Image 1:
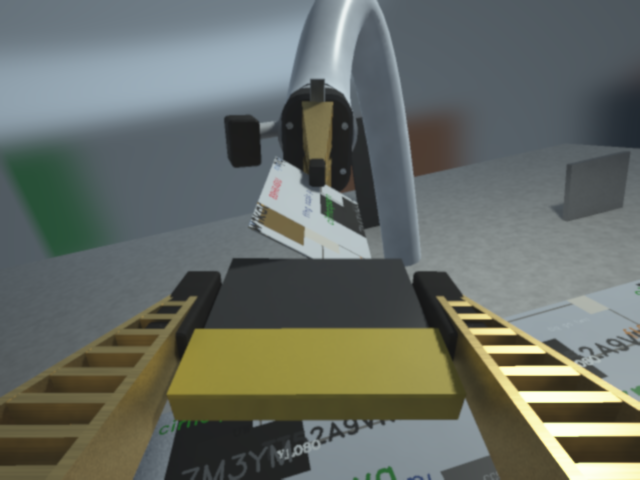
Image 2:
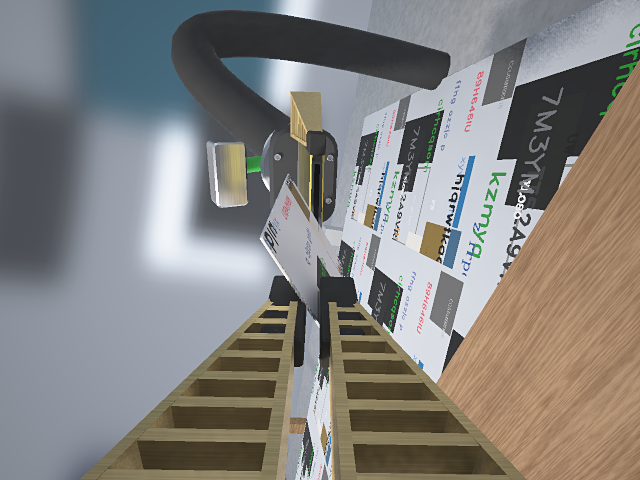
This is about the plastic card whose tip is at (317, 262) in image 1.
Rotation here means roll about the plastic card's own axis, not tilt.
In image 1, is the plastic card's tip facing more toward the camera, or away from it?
Toward
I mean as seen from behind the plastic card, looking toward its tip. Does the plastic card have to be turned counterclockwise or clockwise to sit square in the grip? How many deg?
Clockwise, 31 degrees
